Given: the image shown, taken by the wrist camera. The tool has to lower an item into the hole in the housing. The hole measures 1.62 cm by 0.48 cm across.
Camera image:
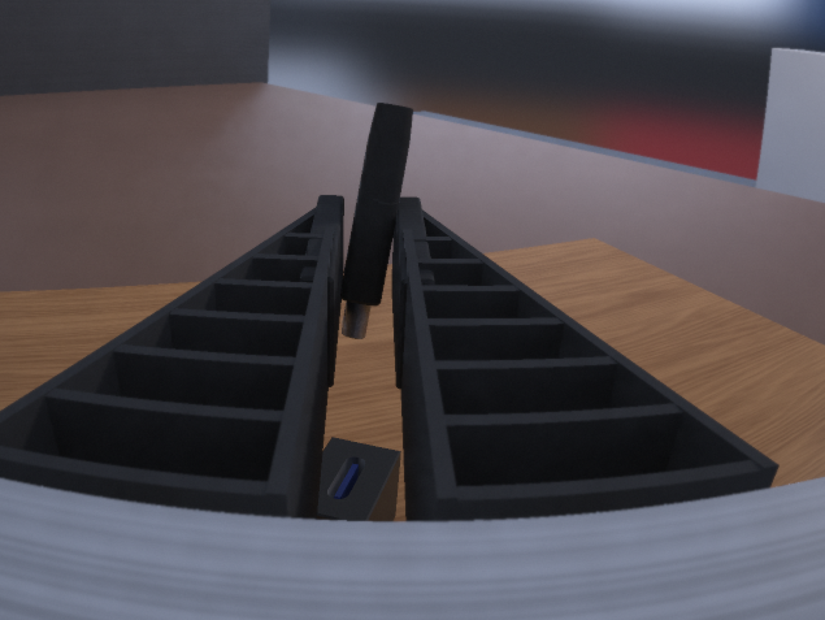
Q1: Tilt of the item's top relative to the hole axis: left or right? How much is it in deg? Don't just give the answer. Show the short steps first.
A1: Lower end at [353, 329]
30 mm back along its center line: [380, 180]
If it were straight, that would be at [359, 183]
The difference has a component of 21.2 px right
At about 5.27 px/mm, that's 21.2 / 5.27 = 4.0 mm
Its top leans asin(4.0 / 30) = 8° that way, so its lower end points left
=> right, 8°
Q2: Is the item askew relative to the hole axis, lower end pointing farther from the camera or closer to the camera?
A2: closer
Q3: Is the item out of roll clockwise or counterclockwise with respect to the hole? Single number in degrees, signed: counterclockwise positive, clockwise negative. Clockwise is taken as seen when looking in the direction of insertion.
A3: 17
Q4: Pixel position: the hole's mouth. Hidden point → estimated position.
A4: [346, 477]
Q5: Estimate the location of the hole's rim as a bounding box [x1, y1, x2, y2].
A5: [327, 456, 365, 499]
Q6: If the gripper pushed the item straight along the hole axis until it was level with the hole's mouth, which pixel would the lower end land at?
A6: [346, 477]
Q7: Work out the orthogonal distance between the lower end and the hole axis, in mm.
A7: 0.0 mm
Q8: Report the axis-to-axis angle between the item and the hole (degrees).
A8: 16°
